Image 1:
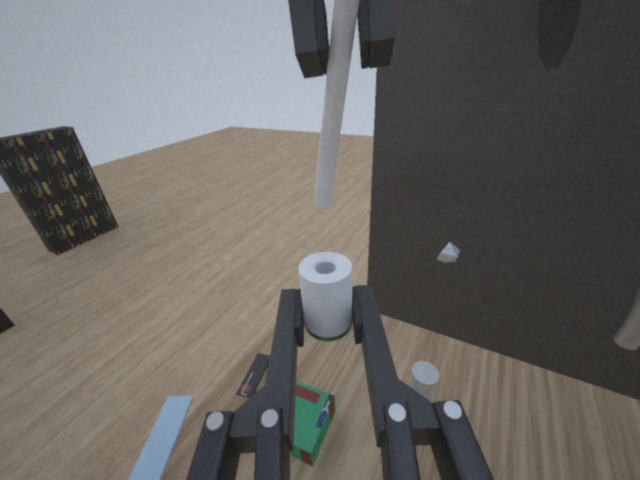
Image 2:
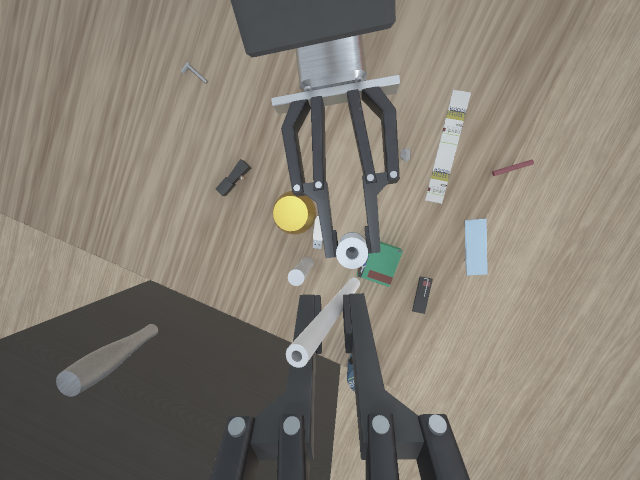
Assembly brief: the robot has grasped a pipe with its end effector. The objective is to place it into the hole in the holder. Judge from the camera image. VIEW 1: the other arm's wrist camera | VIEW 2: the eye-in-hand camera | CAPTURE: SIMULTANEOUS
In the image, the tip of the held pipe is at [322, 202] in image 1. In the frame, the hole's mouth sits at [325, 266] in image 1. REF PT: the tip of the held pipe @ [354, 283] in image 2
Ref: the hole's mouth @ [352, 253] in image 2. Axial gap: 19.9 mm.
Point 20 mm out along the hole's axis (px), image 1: [322, 218]
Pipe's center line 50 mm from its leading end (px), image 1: [341, 47]
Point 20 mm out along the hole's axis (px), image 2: [351, 260]
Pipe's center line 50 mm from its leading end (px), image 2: [334, 308]
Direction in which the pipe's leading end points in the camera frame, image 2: [0.27, -0.07, 0.96]
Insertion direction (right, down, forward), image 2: [0.11, -0.15, 0.98]
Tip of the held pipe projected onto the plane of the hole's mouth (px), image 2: [354, 274]
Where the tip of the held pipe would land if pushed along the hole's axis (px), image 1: [324, 247]
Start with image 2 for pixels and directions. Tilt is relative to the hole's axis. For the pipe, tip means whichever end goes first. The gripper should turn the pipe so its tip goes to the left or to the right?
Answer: So the tip goes to the left.
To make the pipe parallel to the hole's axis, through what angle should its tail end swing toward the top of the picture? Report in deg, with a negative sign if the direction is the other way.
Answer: -4
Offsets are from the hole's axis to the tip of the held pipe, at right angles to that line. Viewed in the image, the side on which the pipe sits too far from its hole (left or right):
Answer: Right
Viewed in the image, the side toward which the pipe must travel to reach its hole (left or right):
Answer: Left
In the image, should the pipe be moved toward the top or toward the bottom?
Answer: Top
